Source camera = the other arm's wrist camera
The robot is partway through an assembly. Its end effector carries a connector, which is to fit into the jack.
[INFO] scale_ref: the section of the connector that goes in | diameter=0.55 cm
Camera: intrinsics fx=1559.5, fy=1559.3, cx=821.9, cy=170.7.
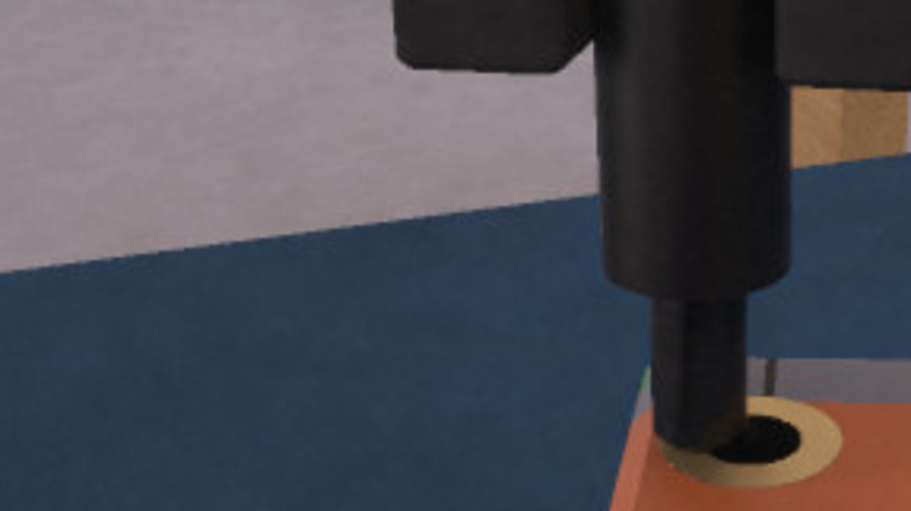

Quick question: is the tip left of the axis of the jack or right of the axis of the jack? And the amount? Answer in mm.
3 mm left
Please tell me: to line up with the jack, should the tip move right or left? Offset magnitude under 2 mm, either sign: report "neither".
right
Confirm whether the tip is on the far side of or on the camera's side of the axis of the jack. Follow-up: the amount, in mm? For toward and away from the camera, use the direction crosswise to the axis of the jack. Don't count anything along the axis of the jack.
0 mm
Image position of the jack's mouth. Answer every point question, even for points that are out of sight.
(751,439)
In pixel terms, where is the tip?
(700,436)
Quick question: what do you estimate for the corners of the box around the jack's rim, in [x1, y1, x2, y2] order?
[700, 415, 801, 466]
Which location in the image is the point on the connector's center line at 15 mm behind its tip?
(696,194)
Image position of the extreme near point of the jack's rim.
(752,466)
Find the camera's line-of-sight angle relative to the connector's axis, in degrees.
61
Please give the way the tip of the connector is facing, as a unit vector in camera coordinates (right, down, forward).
[-0.01, 0.94, 0.34]
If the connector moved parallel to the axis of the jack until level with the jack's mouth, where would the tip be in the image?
(700,438)
